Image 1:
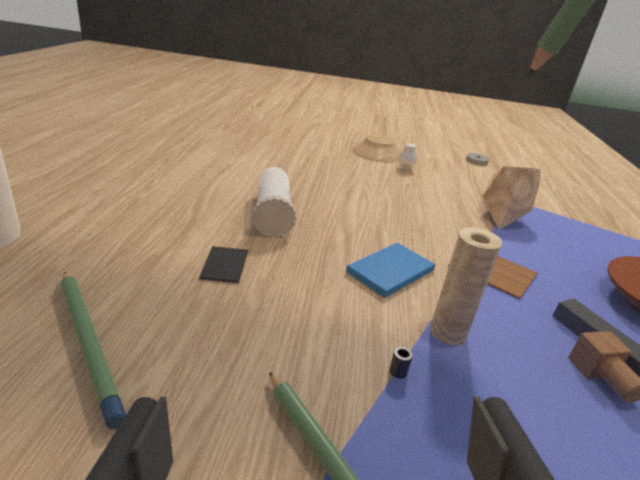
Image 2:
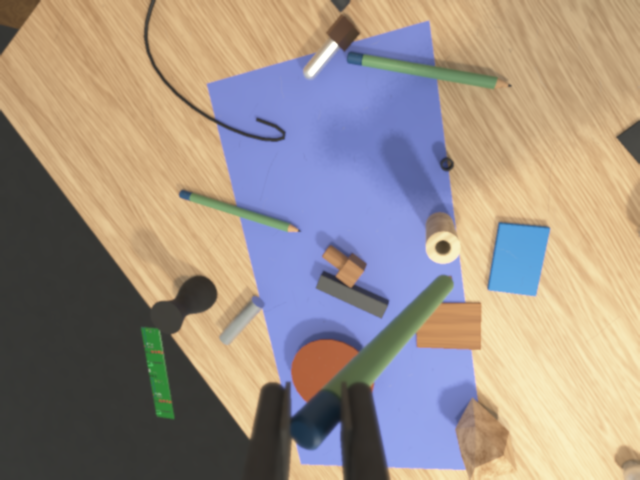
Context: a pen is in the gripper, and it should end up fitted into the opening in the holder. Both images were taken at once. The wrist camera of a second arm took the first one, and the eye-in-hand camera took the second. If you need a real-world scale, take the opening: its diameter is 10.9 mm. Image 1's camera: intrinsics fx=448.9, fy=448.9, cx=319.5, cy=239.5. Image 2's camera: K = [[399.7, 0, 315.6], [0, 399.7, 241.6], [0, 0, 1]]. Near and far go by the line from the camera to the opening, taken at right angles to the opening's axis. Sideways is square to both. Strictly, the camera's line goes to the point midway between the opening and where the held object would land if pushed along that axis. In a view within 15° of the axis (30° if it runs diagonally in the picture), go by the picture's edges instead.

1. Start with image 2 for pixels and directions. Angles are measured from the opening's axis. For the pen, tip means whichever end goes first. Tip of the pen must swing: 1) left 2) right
1

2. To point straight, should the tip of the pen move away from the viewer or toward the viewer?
toward

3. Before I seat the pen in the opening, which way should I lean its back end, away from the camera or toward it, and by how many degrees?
Away from the camera, by 5.1 degrees.

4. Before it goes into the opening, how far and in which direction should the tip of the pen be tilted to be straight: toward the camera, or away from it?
5.1° toward the camera

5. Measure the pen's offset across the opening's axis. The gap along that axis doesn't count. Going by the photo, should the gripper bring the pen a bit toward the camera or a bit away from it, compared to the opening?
A bit away from the camera, 10.7 mm.

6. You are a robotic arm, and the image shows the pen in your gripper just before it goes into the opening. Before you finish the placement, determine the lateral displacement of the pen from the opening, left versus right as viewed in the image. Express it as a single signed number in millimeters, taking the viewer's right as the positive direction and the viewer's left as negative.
+1.9 mm

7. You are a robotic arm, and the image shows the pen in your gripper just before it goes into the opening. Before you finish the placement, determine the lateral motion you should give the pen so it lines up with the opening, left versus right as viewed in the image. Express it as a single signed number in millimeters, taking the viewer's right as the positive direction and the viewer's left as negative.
-1.9 mm
